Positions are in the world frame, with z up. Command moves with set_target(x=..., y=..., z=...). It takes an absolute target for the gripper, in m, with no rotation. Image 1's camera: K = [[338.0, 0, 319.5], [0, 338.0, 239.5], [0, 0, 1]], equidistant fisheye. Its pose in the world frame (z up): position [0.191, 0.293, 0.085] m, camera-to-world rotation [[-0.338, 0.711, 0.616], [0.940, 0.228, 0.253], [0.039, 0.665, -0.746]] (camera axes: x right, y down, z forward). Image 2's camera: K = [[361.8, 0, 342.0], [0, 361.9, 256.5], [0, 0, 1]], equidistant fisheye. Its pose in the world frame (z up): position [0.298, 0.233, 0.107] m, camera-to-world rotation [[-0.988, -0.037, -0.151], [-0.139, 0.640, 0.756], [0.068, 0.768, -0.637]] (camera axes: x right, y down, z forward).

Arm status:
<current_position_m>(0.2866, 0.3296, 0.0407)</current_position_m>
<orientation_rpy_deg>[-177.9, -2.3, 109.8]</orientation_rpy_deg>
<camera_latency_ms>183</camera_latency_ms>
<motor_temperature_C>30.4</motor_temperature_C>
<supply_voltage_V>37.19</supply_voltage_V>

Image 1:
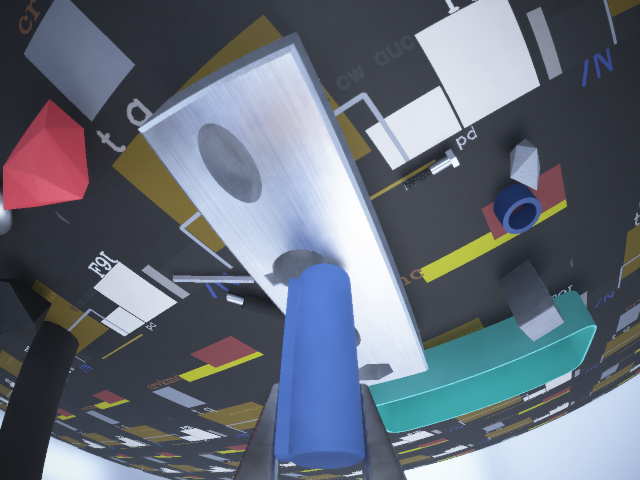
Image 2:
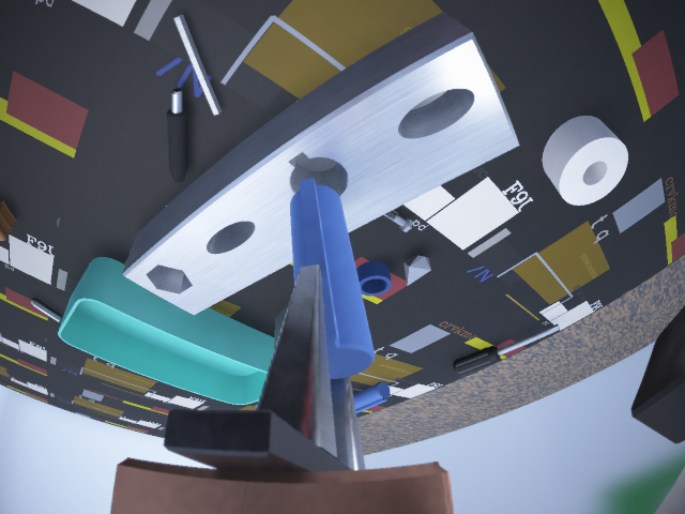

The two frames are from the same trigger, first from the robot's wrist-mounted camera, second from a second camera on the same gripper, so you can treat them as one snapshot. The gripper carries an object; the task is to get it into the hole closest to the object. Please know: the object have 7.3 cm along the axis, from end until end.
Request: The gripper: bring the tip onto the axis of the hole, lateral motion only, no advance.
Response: set_target(x=0.2860, y=0.3195, z=0.0407)

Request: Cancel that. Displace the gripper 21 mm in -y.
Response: set_target(x=0.2866, y=0.3086, z=0.0407)
